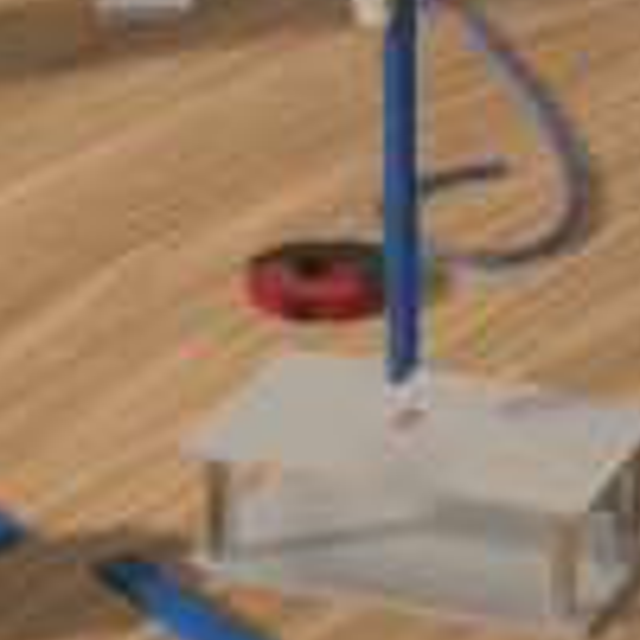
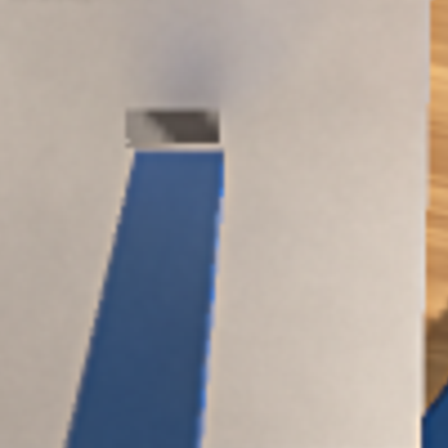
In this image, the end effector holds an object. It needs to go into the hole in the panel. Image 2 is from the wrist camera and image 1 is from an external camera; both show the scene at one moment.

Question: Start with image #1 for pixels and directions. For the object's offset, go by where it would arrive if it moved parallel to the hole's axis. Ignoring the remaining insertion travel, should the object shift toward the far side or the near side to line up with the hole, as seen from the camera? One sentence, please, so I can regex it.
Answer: It should shift toward the far side.
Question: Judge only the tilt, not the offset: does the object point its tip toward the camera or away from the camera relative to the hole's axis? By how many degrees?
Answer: 0 degrees
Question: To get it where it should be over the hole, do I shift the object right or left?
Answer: right
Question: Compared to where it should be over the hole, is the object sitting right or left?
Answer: left
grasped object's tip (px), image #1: [403, 375]
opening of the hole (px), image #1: [410, 419]
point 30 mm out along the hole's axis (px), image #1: [407, 257]
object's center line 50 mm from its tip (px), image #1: [399, 99]
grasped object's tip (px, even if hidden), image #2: [180, 162]
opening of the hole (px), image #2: [172, 129]
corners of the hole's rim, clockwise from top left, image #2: [124, 110], [219, 110], [219, 148], [125, 148]
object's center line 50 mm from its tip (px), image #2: [145, 379]
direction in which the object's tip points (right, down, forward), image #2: [-0.01, -0.28, 0.96]
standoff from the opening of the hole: 9 mm
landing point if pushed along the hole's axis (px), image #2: [184, 135]
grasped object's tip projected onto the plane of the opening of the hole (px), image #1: [404, 422]
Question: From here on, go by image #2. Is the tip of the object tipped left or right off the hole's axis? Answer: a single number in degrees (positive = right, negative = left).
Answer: 0
